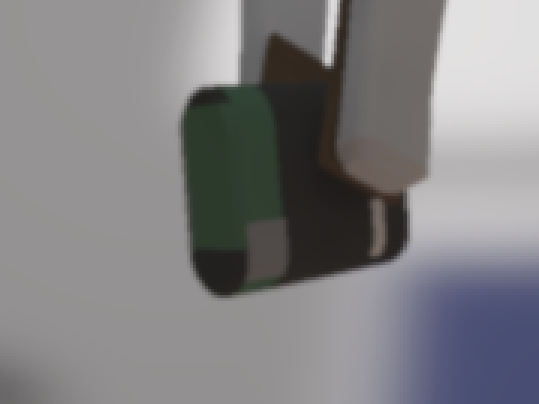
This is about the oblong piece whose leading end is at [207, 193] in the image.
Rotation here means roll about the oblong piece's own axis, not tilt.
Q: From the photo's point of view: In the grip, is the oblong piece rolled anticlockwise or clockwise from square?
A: Clockwise
